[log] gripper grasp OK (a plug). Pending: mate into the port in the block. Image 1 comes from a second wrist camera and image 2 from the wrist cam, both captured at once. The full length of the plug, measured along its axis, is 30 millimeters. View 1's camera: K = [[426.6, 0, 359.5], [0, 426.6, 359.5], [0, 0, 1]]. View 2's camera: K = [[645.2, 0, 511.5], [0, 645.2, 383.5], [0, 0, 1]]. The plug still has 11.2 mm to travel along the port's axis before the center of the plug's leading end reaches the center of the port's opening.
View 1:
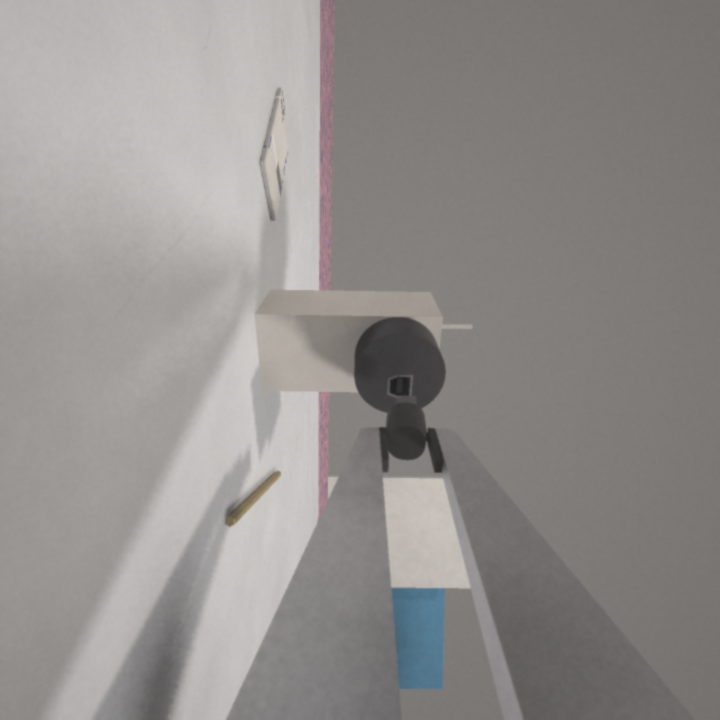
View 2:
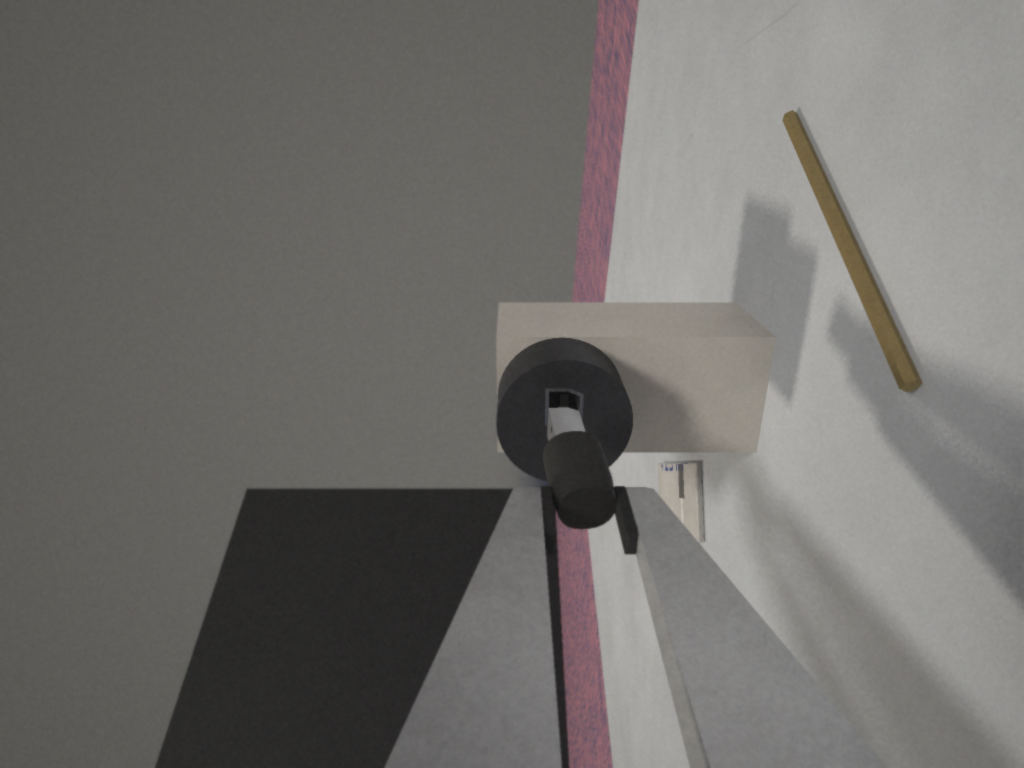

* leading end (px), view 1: [405, 405]
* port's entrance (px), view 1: [399, 386]
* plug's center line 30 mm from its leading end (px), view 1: [406, 443]
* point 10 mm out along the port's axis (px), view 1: [402, 399]
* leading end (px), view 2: [562, 420]
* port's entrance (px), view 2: [564, 407]
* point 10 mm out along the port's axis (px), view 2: [567, 424]
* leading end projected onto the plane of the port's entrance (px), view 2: [559, 401]
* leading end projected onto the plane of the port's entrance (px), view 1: [402, 390]

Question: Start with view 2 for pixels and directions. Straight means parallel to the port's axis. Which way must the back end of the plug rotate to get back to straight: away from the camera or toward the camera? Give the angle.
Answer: Toward the camera, 11°

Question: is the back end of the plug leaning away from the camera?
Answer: yes

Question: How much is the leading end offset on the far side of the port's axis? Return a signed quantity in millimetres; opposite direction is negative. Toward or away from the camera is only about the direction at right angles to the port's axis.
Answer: -2

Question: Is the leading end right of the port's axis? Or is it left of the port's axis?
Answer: left

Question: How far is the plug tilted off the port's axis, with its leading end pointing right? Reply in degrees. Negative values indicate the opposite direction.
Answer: -4

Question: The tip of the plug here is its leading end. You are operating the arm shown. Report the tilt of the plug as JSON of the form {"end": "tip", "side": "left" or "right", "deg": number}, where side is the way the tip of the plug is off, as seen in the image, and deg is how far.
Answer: {"end": "tip", "side": "left", "deg": 4}
